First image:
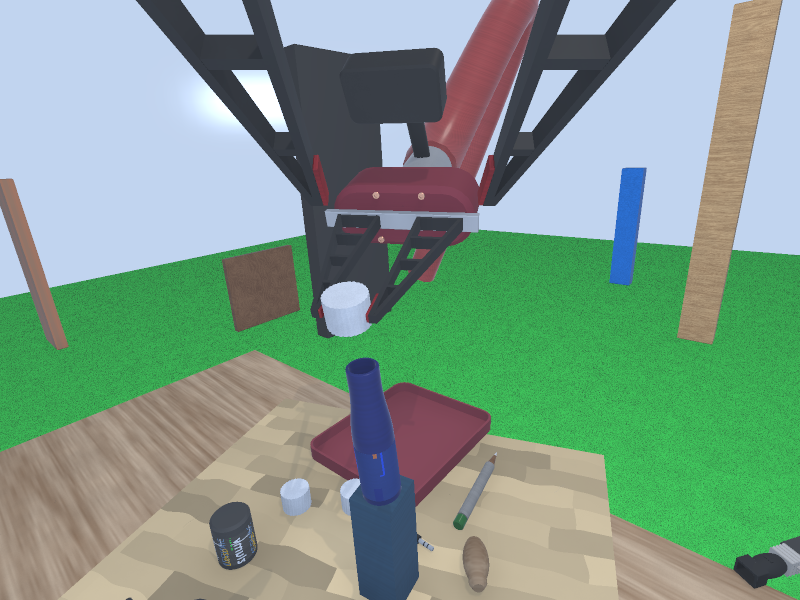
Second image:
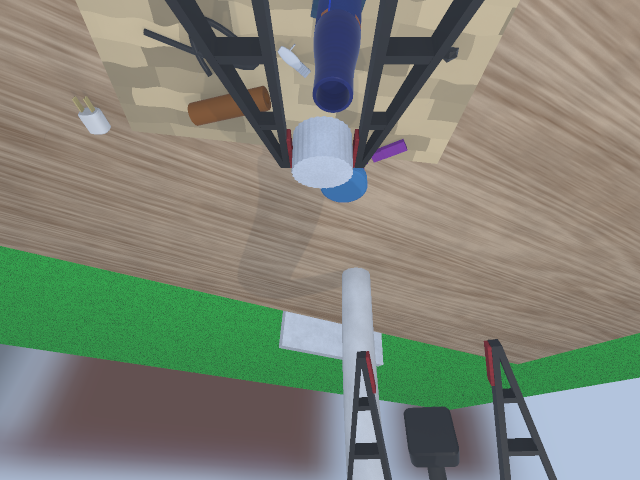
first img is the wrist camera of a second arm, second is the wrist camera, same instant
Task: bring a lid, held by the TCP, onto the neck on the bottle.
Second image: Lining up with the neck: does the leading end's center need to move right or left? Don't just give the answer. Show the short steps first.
Leading end at (322, 136), neck at (332, 96)
Gap along the axis ≈ 28.2 mm
Pushed straight on, it lands at (326, 95)
Its miss has a component of 6.6 px left
Scale that way ≈ 2.09 px/mm
Offset = 6.6 / 2.09 = 3.2 mm
So: right
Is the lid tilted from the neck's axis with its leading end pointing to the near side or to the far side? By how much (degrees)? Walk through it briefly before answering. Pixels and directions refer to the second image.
If it were straight, the lid would be seen about 42° from end-on
It's seen about 53° from end-on
Its tail end leans 53 - 42 = 11° to the far side, so its leading end points to the near side
So: 11° to the near side
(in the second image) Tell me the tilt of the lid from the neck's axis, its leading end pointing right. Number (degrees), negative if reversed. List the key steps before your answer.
Leading end at (322, 136)
10 mm back along its center line: (322, 156)
If it were straight, that would be at (320, 153)
The difference has a component of 1.8 px right
At about 2.37 px/mm, that's 1.8 / 2.37 = 0.8 mm
Its tail end leans asin(0.8 / 10) = 5° that way, so its leading end points left
So: -5
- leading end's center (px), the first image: (349, 322)
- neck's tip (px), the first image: (362, 366)
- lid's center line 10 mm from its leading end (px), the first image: (347, 307)
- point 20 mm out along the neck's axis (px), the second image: (330, 124)
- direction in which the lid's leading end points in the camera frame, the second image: [0.00, -0.94, 0.34]
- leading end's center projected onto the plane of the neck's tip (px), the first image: (357, 365)
